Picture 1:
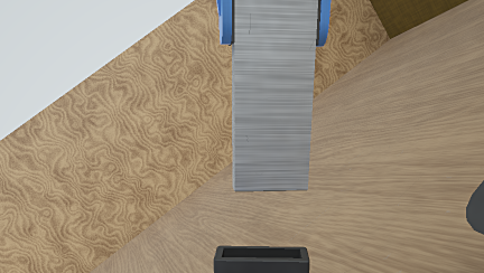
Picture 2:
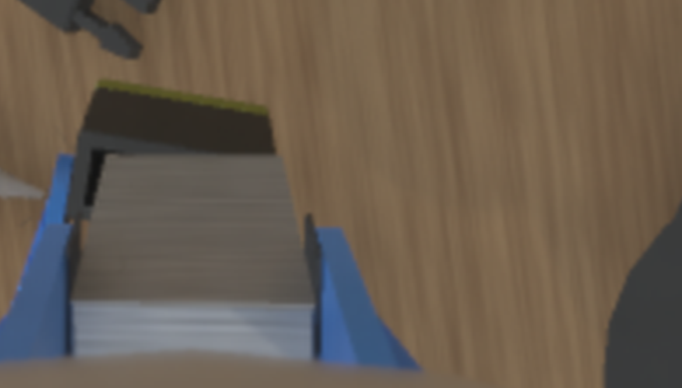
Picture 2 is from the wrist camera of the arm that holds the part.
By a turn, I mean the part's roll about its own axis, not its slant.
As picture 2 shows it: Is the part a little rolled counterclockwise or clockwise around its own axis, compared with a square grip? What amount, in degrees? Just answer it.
0°
